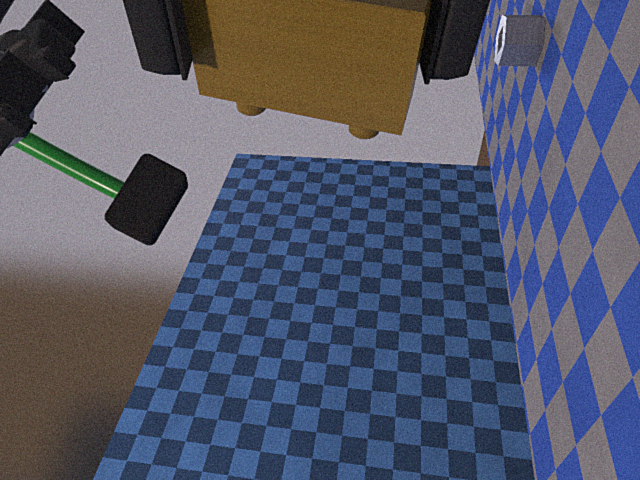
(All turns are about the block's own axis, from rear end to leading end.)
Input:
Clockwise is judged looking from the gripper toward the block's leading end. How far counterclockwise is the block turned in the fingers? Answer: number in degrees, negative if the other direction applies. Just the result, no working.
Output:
-16
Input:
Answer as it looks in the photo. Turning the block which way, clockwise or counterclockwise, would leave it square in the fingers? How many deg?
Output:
16 degrees counterclockwise
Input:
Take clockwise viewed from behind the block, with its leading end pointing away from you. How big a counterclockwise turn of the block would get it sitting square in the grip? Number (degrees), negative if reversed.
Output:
16
